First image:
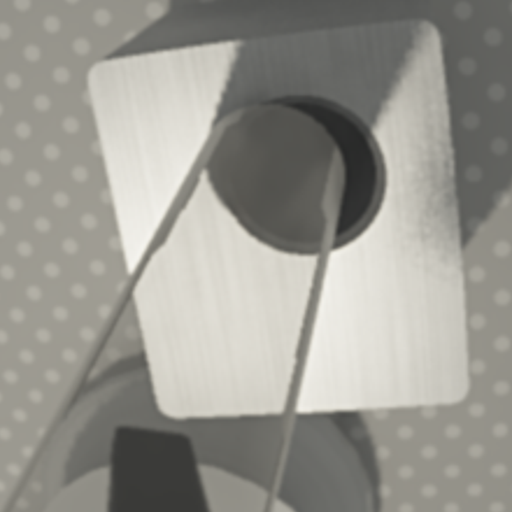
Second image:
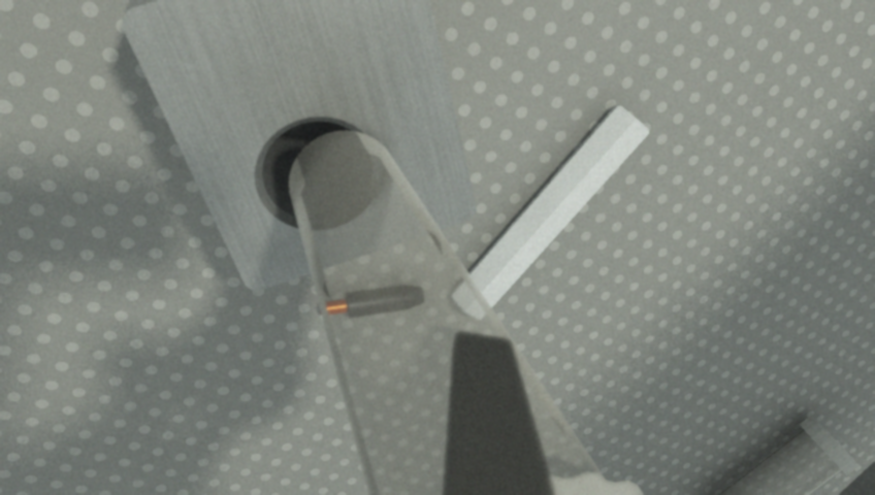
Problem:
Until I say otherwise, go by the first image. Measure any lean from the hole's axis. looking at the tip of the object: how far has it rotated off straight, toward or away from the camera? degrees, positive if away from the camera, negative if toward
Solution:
-6°
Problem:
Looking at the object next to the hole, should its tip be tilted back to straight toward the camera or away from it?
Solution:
Its tip should be tilted back away from the camera.
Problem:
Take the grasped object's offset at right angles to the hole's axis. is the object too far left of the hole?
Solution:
yes
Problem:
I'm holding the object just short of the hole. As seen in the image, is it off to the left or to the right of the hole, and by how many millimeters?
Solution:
To the left, 6.0 mm
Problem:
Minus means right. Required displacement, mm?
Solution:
-6.0 mm
